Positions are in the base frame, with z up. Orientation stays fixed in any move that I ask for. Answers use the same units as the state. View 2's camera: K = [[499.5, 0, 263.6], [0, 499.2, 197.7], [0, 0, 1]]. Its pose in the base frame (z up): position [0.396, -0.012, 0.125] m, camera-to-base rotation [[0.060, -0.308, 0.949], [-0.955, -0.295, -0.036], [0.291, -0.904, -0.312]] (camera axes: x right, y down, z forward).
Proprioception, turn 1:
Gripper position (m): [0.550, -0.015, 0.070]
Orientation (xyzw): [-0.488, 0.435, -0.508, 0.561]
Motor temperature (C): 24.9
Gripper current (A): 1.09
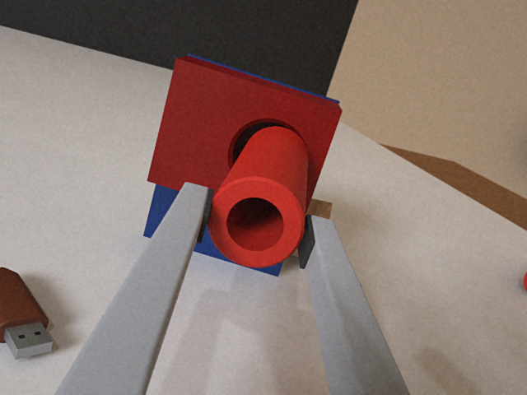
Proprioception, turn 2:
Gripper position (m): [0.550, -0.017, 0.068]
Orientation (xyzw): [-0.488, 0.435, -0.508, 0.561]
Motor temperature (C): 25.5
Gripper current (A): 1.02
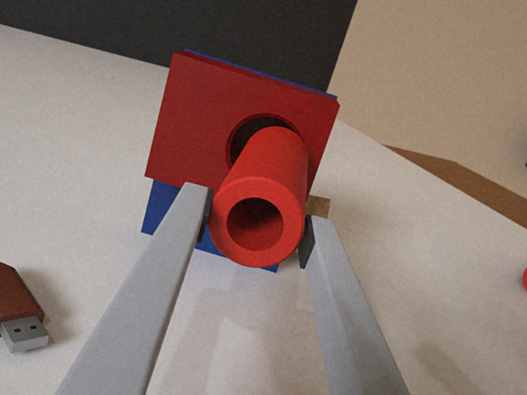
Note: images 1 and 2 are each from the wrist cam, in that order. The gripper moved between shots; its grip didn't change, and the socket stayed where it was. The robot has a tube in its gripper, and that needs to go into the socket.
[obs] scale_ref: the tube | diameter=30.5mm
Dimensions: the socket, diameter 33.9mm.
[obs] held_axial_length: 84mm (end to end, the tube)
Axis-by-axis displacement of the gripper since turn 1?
[0.000, -0.002, -0.002]
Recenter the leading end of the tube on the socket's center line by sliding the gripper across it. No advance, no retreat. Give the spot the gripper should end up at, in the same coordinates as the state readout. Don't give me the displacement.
[0.550, -0.012, 0.069]
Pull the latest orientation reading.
[-0.488, 0.435, -0.508, 0.561]
